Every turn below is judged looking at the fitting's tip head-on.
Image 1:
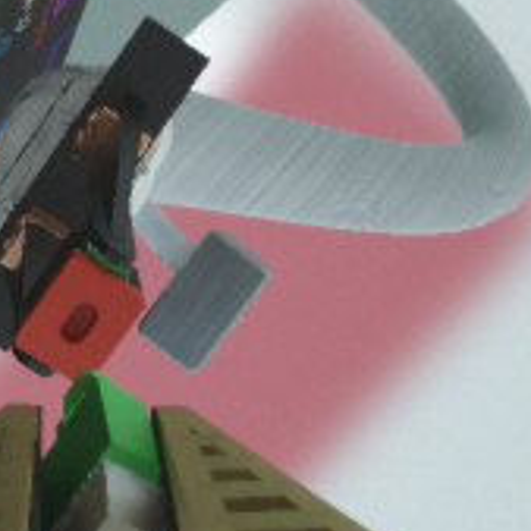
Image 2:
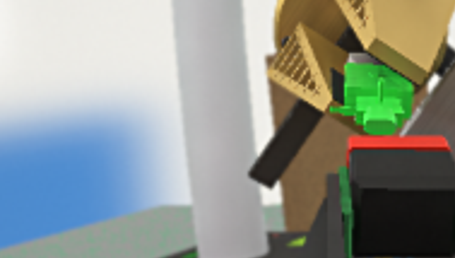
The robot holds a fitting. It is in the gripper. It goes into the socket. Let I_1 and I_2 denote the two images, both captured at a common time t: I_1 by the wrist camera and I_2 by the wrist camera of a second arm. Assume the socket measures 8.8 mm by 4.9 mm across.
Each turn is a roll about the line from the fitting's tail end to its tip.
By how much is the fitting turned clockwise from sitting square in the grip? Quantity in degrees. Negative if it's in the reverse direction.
-30.5

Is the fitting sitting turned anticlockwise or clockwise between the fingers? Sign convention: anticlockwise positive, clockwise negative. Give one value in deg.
+30.5
